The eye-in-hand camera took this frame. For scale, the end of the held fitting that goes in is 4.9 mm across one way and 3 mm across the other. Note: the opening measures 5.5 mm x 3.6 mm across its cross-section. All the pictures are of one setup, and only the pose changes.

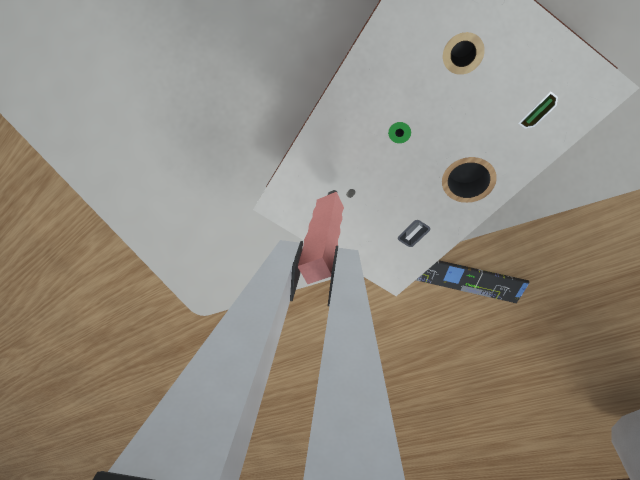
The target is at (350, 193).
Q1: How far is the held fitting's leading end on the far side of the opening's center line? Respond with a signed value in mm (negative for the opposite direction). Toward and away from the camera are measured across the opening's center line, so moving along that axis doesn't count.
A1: -2.5
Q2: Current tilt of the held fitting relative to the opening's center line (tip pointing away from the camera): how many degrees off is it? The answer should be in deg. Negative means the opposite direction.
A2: 11

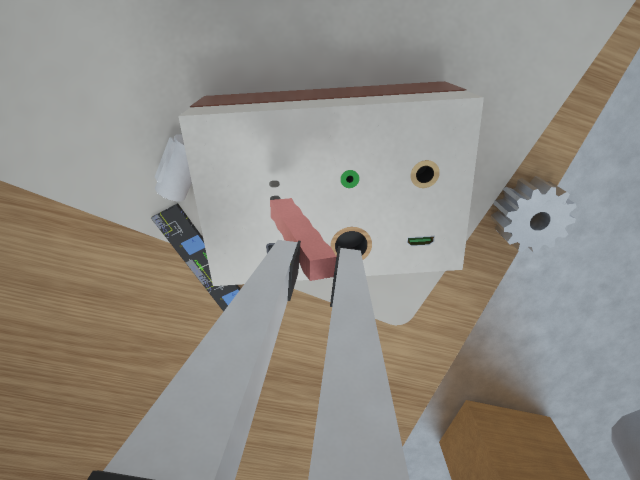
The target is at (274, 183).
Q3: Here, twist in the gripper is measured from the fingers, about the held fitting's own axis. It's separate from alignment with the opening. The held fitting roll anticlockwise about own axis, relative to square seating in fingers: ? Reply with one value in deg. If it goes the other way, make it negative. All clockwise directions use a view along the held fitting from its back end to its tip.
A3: 5
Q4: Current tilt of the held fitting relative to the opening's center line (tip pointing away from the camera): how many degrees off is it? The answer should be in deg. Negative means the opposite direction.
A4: 4

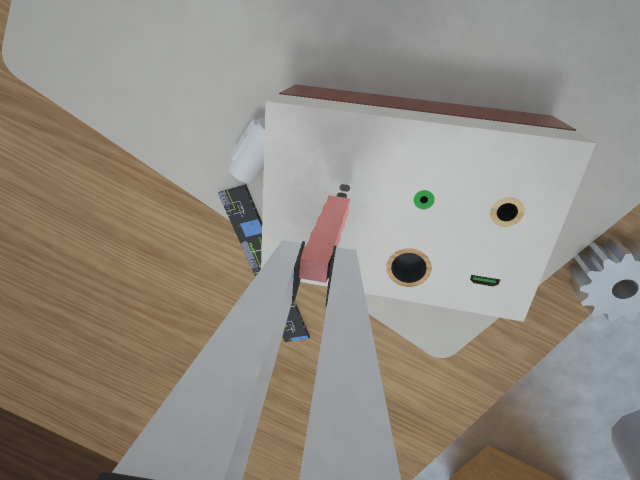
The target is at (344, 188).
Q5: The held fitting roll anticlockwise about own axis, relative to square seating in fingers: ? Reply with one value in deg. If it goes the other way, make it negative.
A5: 0
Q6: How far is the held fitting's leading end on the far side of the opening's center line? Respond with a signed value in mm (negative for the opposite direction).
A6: 0.2
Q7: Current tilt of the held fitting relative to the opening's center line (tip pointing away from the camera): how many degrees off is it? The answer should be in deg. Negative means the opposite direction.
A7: 0

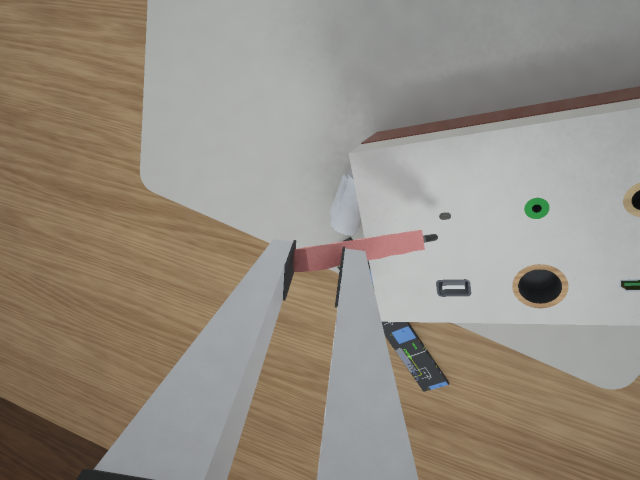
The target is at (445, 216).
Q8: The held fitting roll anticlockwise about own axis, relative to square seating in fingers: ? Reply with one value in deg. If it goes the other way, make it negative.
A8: 24
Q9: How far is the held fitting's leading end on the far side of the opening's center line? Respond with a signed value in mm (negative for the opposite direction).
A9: 2.0
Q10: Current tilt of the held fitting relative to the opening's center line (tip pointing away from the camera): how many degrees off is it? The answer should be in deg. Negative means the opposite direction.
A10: 5

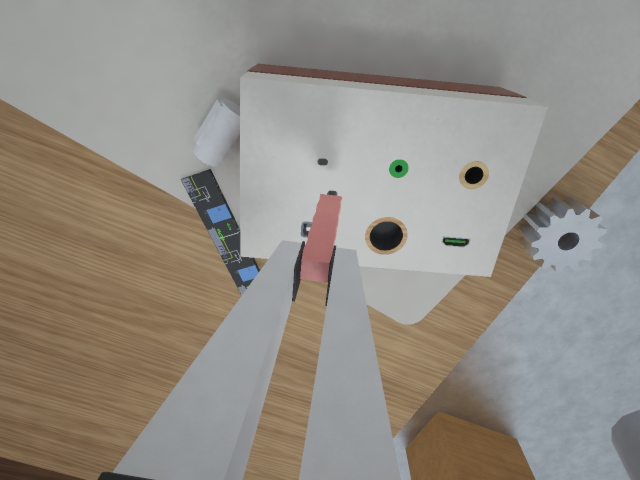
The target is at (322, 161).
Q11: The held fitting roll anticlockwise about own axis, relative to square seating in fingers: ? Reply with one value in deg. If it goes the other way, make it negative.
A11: 0
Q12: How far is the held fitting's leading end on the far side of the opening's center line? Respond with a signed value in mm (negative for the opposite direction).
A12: 9.1
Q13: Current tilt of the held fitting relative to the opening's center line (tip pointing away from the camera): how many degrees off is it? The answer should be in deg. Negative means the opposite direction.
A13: 0

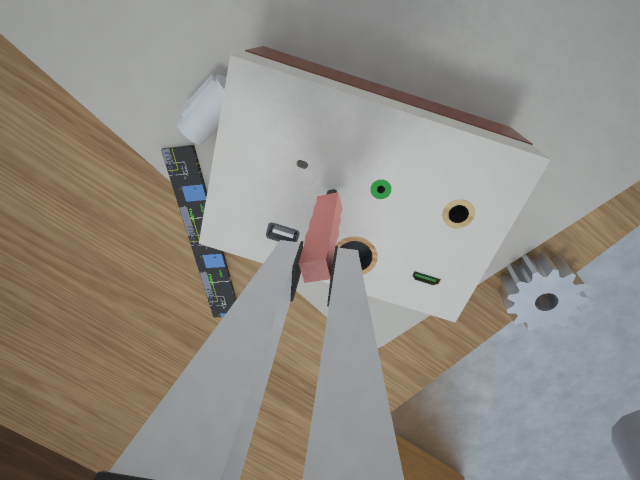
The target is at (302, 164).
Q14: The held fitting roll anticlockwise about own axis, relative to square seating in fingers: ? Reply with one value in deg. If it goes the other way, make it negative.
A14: 19
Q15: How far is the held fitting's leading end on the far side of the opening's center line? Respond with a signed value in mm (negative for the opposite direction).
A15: 6.9
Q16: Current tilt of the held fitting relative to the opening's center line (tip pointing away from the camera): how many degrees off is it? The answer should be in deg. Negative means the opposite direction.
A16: 0

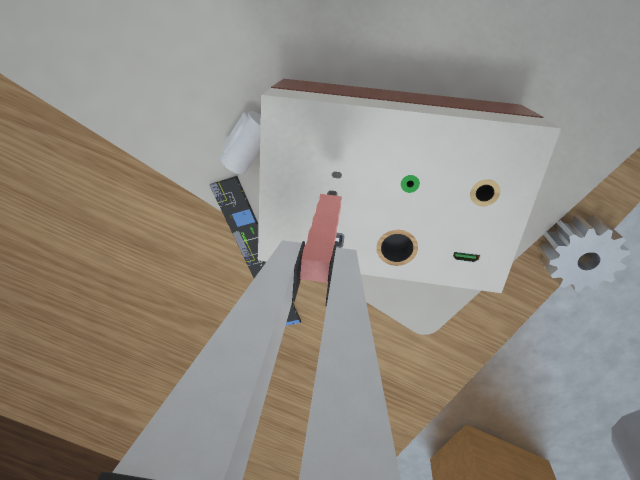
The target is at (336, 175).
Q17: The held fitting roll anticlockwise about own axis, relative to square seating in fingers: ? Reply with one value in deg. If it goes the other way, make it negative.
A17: 0
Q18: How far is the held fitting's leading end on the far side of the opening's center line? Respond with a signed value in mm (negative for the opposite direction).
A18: 0.0
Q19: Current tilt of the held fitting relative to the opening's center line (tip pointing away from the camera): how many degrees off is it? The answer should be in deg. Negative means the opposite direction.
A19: 0

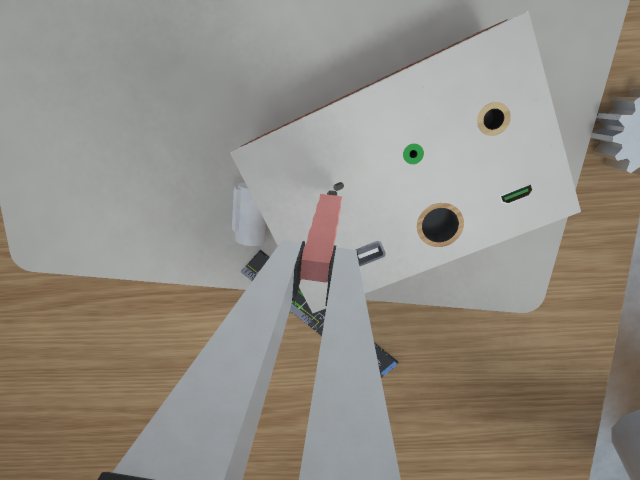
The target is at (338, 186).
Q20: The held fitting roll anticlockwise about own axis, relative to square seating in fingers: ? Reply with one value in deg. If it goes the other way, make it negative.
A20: 0
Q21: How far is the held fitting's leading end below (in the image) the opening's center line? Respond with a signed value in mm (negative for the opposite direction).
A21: 1.2
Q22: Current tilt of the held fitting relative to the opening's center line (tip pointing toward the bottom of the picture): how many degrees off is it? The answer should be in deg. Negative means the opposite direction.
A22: -8
